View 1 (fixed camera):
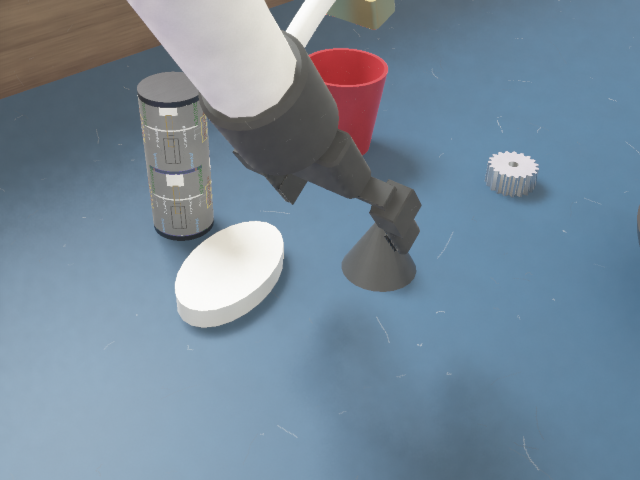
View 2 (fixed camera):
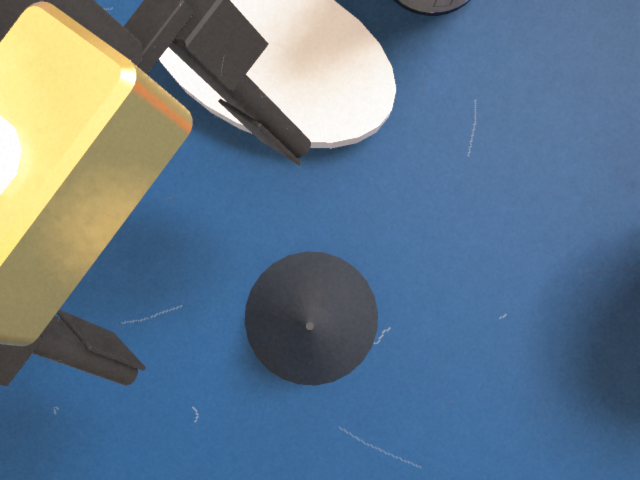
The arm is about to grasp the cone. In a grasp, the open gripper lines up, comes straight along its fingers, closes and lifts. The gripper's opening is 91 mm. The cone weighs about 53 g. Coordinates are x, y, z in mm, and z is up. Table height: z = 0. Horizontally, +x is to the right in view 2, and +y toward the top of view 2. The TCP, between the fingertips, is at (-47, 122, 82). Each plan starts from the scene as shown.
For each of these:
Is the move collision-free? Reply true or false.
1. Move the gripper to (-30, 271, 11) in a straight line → false
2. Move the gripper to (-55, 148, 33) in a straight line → true
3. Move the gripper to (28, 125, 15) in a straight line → false
